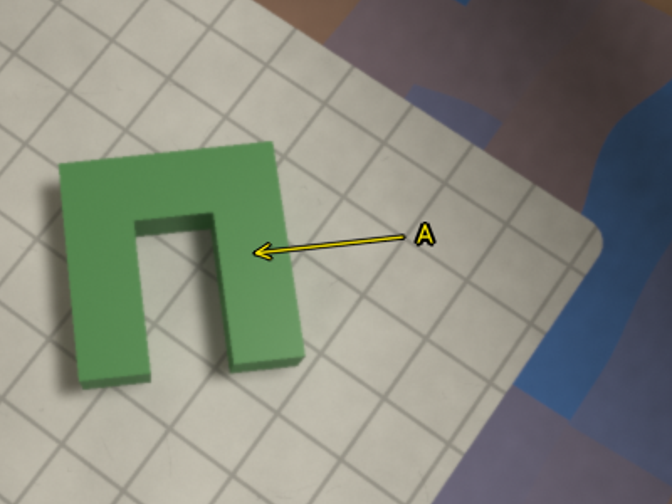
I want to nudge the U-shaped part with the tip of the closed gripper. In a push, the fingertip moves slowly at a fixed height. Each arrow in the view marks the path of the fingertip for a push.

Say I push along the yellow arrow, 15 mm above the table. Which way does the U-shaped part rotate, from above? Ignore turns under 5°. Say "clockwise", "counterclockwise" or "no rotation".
no rotation
